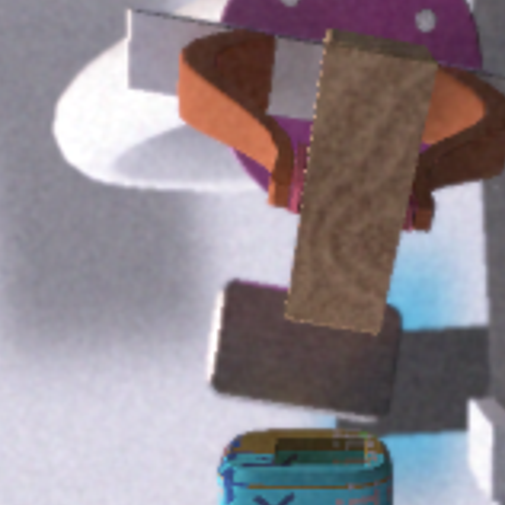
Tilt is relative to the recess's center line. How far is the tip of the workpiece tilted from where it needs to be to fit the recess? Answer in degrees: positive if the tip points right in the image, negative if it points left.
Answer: -9°

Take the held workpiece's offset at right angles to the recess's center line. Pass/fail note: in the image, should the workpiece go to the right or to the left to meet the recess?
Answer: To the left

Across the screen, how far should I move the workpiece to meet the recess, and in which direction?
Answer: 2 mm to the left

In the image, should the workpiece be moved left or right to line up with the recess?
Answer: Left

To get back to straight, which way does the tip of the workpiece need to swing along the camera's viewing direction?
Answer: Toward the camera
